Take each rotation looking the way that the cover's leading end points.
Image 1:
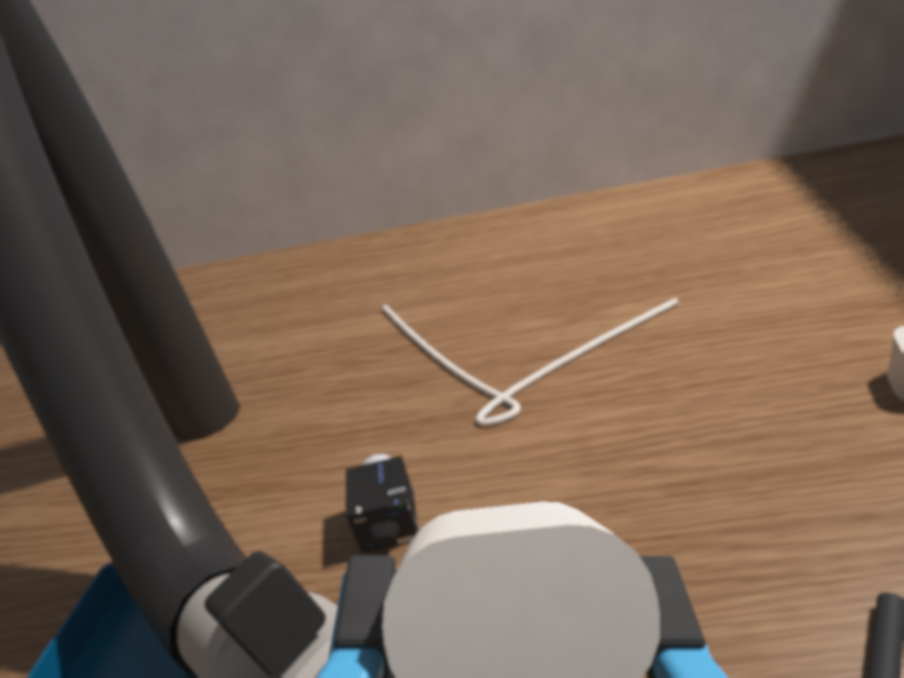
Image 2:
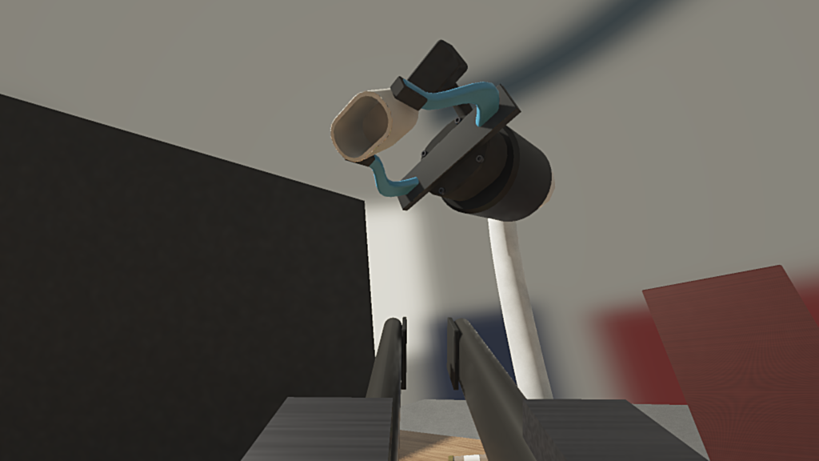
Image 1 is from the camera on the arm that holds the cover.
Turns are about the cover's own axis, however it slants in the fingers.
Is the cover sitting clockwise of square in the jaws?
no
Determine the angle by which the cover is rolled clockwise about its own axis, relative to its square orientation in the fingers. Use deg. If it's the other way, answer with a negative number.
-6
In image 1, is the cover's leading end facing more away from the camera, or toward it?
away
